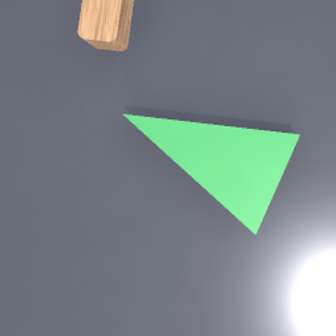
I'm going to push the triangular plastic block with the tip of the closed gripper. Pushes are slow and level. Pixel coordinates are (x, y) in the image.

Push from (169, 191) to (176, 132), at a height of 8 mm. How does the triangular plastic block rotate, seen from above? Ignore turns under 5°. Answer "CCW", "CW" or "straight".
CW

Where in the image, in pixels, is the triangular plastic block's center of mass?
(226, 160)

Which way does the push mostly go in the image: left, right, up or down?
up
